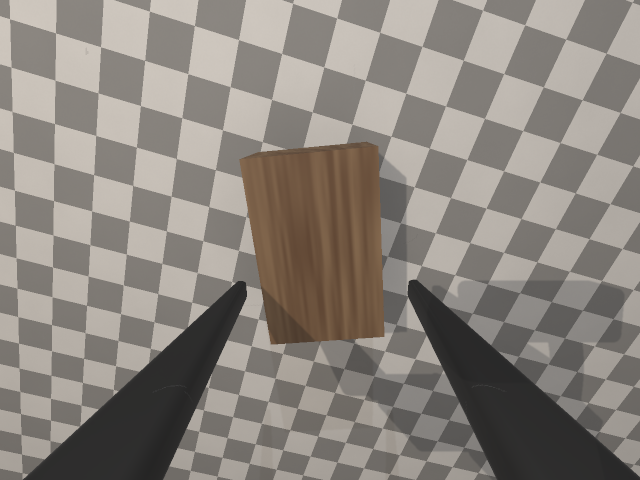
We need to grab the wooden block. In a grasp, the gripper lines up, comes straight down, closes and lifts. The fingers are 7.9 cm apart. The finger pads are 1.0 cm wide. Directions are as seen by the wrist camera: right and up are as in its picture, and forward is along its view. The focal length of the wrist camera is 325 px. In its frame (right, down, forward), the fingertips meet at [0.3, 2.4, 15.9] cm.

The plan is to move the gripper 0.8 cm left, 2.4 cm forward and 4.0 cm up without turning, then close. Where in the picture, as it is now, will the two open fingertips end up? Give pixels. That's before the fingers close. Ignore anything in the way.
[242, 211] and [382, 210]

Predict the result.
It's held firmly, and lifts cleanly.
